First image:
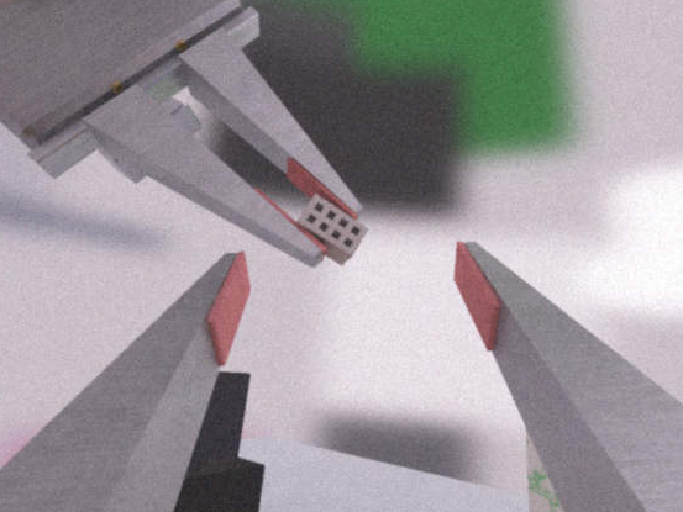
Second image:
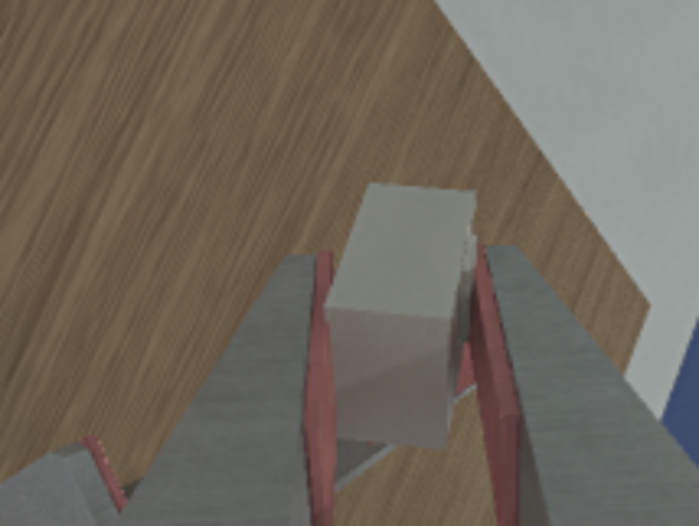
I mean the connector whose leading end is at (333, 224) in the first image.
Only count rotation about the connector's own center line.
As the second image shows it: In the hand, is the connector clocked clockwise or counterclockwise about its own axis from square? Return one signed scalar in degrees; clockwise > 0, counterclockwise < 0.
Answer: 11
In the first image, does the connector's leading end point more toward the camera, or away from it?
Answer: toward
